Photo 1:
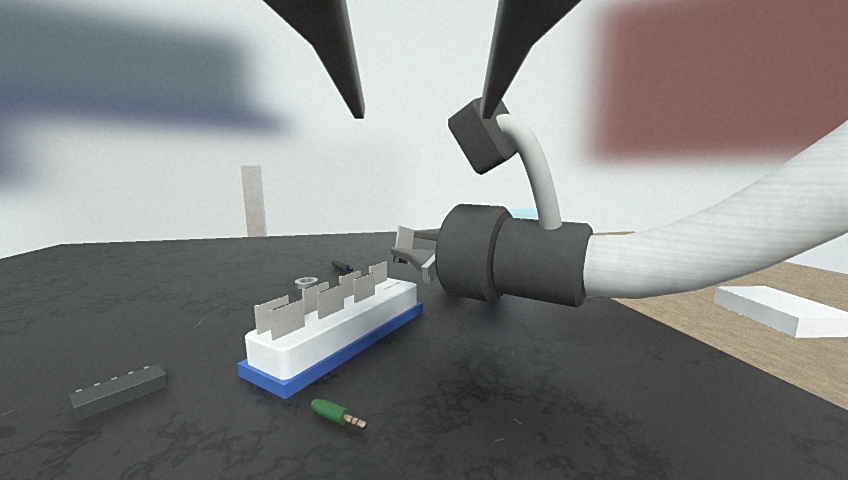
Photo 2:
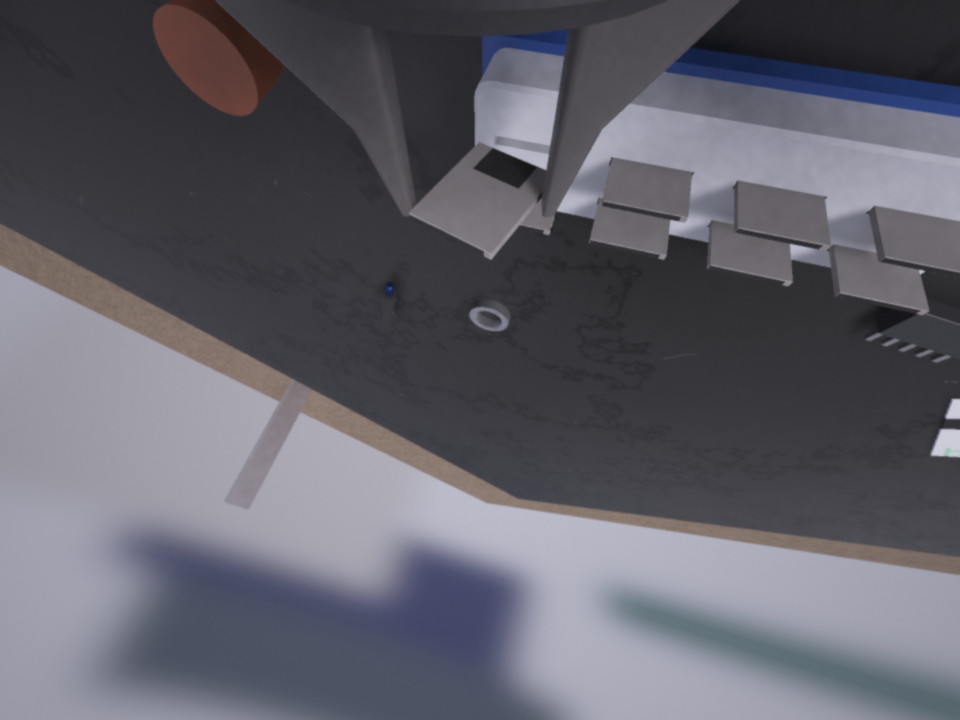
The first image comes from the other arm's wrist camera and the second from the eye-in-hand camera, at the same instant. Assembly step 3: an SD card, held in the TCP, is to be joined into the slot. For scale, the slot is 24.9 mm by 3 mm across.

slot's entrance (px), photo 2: [532, 146]

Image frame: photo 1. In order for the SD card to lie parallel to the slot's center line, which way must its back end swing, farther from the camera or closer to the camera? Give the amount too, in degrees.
closer, 14°

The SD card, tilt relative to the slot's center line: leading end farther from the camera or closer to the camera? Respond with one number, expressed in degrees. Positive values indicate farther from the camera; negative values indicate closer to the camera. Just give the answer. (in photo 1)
-14

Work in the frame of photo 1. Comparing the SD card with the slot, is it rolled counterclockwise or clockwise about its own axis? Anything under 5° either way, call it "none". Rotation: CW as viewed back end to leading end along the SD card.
none

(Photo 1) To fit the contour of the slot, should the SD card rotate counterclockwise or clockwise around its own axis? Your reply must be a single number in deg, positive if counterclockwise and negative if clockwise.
0
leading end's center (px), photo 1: [401, 263]
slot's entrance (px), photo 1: [391, 285]
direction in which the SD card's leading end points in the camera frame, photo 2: [0.55, -0.75, 0.38]
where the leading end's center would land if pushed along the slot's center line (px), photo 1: [401, 288]

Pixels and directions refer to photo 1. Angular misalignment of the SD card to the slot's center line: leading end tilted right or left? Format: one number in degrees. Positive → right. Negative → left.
-9
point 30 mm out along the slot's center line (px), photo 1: [391, 254]
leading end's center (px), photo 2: [517, 160]

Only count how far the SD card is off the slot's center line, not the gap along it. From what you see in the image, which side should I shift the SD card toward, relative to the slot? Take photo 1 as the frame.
The left

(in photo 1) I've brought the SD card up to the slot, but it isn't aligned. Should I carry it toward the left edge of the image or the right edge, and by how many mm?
The left edge, 9 mm
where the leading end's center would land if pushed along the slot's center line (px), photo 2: [536, 110]

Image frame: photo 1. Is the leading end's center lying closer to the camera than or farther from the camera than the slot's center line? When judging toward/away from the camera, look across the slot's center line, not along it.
closer
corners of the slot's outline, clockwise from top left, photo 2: [494, 135], [571, 149], [569, 158], [494, 144]
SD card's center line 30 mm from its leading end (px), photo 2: [453, 230]
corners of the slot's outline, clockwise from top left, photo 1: [382, 289], [398, 282], [400, 282], [384, 290]
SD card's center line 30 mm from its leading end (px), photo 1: [406, 229]
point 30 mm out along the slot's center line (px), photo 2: [508, 211]
